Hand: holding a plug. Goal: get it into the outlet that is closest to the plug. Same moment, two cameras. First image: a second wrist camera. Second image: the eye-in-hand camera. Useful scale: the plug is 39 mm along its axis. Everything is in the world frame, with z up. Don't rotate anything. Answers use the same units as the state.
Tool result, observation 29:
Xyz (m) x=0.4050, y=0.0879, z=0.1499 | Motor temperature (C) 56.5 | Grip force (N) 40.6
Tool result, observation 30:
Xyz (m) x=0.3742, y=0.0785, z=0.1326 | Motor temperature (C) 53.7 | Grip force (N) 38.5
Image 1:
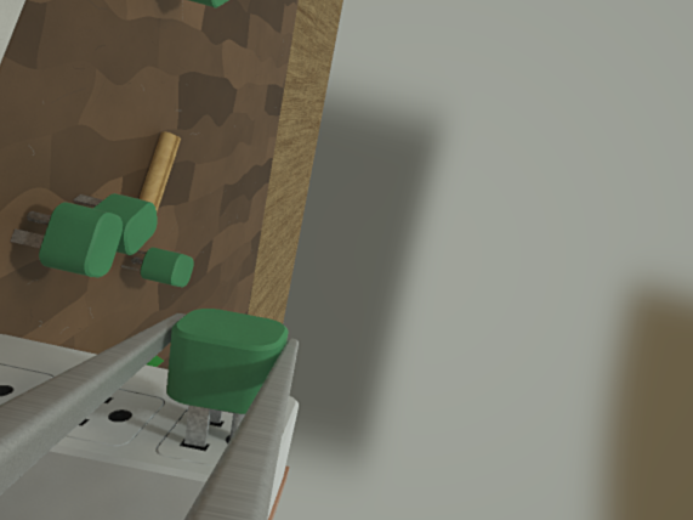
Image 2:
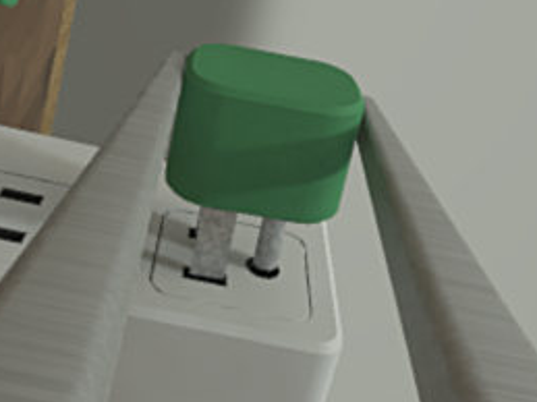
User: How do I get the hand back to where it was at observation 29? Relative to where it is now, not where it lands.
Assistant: x=0.0308, y=0.0094, z=0.0173
